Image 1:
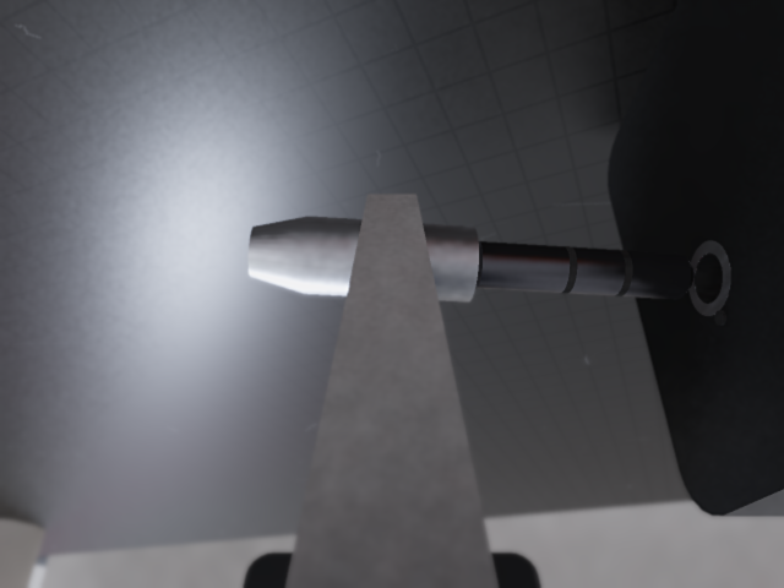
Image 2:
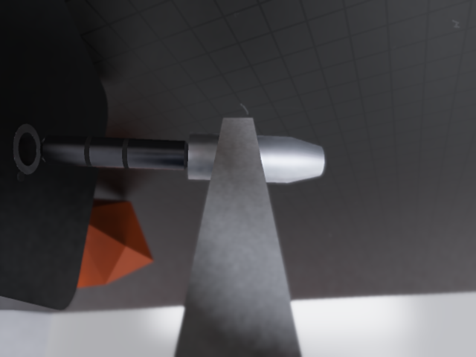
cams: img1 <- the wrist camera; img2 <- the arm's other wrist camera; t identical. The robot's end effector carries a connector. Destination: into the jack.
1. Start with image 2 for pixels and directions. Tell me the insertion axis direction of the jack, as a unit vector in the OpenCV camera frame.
[-1.00, -0.01, -0.03]
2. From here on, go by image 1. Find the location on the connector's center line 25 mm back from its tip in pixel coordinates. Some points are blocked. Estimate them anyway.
(506, 266)
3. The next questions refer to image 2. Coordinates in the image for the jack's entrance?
(27, 149)
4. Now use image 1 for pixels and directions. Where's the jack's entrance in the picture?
(708, 278)
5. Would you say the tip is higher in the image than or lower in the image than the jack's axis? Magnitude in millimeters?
Higher, 0.2 mm
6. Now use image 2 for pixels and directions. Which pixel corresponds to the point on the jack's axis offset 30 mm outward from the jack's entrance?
(172, 151)
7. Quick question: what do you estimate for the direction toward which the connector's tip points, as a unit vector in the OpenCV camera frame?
[-1.00, -0.04, -0.09]
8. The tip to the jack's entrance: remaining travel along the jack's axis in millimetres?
3.4 mm
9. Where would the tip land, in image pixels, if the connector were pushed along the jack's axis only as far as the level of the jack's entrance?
(28, 149)
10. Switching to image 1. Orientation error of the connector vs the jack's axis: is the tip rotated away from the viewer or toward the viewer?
Away
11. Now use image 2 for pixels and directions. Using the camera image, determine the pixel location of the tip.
(44, 149)
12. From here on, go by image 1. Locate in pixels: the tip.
(684, 276)
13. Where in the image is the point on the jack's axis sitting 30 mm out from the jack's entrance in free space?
(492, 273)
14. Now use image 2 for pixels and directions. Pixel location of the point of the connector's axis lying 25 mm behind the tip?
(165, 154)
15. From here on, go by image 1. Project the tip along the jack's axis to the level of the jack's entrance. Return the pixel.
(708, 277)
